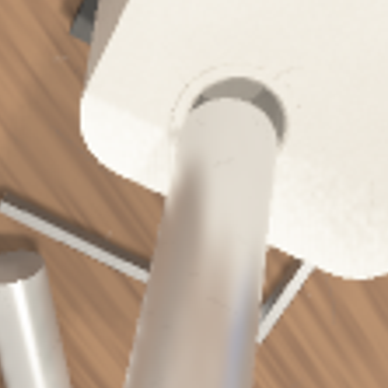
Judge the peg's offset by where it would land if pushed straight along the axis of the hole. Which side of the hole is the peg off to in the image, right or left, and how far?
Left, 1.3 mm
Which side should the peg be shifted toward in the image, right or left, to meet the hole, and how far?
Right, 1.3 mm
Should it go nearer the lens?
No
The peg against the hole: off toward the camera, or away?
toward the camera
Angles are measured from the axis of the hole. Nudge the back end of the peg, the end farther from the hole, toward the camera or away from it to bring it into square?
Toward the camera
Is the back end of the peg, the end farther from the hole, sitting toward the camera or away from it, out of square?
Away from it
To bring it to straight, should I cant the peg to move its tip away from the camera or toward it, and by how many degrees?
Tip away from the camera, 5°
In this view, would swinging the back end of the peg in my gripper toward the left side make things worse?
Yes
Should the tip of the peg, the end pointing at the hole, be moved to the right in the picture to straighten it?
No
